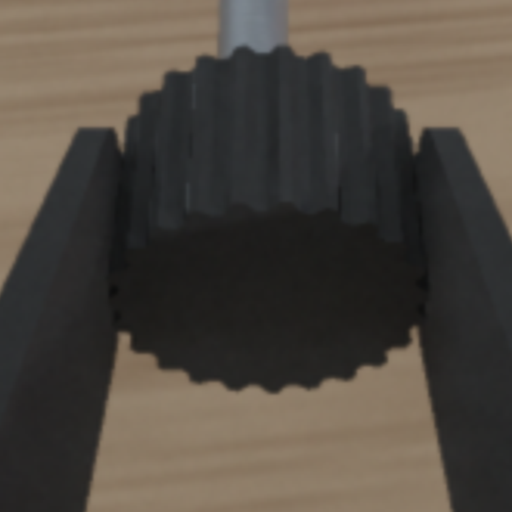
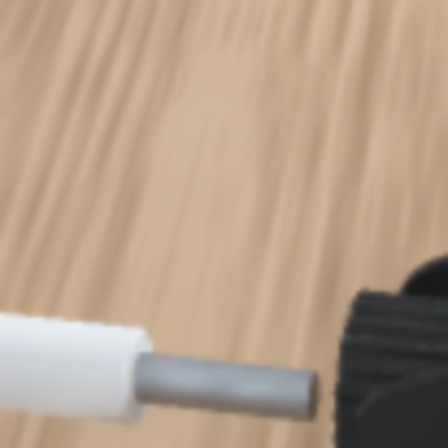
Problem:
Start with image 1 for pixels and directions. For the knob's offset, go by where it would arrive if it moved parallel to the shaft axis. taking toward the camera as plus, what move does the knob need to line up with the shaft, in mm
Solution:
-1.9 mm
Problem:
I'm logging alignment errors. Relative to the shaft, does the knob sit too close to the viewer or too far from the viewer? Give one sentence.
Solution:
It sits too close to the viewer.
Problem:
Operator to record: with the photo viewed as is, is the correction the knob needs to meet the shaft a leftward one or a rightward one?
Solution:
Leftward
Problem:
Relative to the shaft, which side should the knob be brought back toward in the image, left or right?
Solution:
Left
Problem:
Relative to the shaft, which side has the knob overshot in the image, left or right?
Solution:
Right
